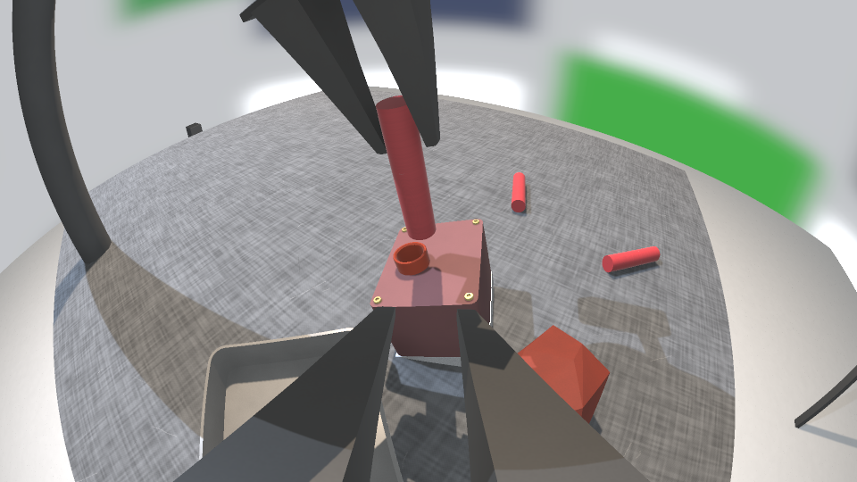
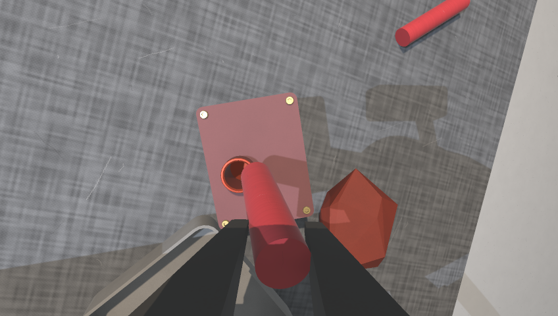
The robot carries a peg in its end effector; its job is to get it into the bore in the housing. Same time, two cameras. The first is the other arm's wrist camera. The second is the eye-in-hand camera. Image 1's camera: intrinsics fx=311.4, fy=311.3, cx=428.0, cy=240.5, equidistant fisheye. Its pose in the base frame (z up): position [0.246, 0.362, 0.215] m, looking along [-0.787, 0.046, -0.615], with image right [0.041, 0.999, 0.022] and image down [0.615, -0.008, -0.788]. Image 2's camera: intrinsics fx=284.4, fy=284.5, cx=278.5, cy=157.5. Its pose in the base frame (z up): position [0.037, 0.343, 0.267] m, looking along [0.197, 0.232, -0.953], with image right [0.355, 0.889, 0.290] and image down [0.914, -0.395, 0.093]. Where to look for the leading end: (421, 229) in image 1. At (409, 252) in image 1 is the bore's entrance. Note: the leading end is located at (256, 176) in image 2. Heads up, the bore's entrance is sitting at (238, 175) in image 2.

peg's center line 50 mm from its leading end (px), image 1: (408, 165)
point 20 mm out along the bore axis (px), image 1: (401, 229)
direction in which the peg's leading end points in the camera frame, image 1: [0.14, 0.70, 0.70]
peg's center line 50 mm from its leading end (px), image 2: (267, 212)
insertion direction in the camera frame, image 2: [-0.03, -0.14, 0.99]
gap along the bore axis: 17 mm
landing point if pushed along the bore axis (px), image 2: (257, 171)
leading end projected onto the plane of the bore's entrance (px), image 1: (427, 250)
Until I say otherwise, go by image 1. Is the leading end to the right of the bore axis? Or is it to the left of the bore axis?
right
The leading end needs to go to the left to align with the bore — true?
yes
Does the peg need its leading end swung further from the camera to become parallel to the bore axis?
no
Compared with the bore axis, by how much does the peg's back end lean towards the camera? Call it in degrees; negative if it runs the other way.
+11
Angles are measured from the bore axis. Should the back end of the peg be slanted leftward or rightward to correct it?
It should be slanted leftward.
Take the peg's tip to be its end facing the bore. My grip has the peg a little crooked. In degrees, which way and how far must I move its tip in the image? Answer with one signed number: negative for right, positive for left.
-3°
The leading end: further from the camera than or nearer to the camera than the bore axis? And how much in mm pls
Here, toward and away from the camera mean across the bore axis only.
nearer, 5 mm
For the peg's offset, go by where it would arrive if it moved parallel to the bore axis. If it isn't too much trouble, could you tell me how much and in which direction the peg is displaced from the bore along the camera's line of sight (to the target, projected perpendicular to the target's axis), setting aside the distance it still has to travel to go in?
5 mm toward the camera
